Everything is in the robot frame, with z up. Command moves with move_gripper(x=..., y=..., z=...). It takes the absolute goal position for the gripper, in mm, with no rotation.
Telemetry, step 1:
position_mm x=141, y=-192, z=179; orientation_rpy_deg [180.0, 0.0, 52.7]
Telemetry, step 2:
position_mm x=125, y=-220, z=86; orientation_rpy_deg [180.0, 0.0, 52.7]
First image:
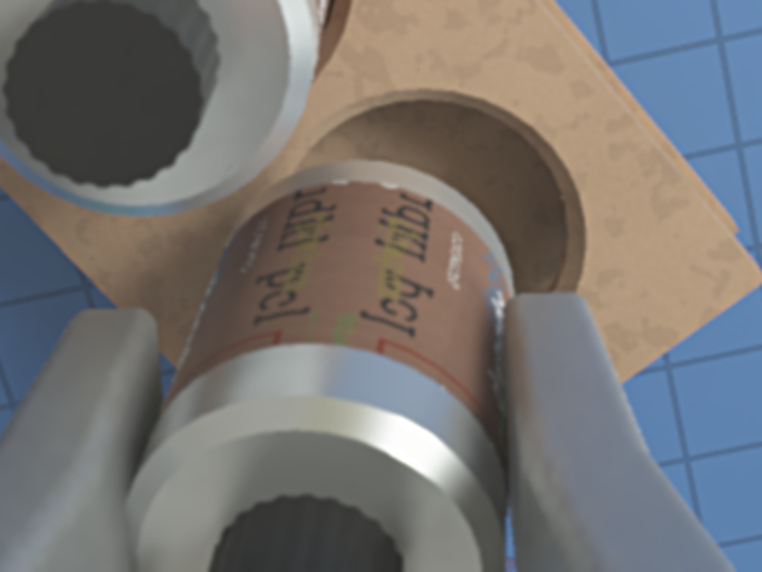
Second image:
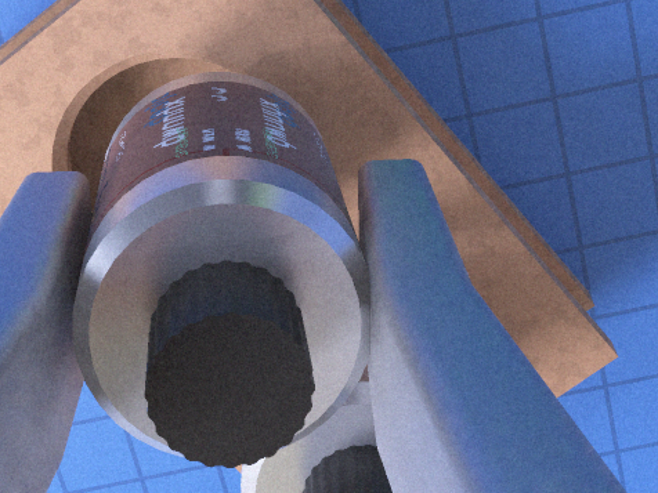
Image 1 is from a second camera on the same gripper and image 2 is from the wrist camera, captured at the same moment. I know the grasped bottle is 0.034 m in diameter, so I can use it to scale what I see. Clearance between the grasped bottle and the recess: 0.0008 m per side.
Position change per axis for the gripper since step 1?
x=-16, y=-28, z=-93

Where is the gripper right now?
x=125, y=-220, z=86

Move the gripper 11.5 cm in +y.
move_gripper(x=125, y=-105, z=86)
